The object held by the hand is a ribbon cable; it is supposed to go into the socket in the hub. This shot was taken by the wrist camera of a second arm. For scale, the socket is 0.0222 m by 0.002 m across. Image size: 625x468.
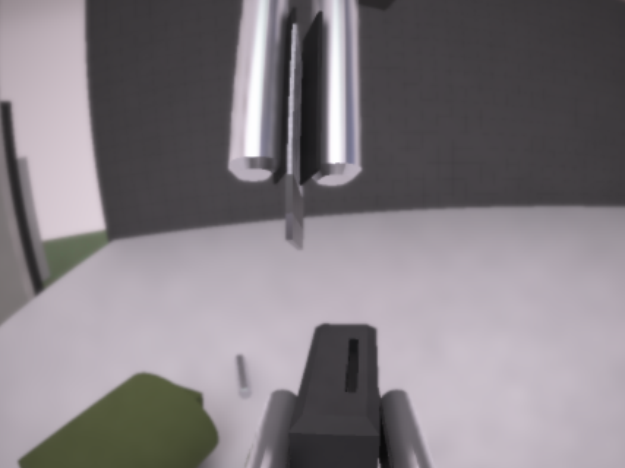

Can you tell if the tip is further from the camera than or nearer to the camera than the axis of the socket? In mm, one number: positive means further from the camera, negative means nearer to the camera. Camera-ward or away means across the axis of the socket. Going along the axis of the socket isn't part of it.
-7.2
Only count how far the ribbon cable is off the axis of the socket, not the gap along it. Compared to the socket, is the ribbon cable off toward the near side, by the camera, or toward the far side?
Toward the near side, 7.2 mm.
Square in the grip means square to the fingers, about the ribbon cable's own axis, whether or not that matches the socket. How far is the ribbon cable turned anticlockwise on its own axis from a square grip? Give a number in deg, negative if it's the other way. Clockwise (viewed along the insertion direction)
-19
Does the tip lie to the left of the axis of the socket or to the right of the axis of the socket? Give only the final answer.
Left
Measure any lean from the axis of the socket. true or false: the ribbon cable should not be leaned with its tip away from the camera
false
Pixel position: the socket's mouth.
(352, 361)
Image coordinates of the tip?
(295, 245)
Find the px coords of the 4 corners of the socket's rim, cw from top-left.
(350, 337), (358, 337), (355, 391), (345, 391)
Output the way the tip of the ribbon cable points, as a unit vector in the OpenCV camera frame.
[0.00, 1.00, 0.04]
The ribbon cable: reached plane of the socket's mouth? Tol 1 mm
No
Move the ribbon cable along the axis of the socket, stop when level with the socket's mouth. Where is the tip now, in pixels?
(303, 381)
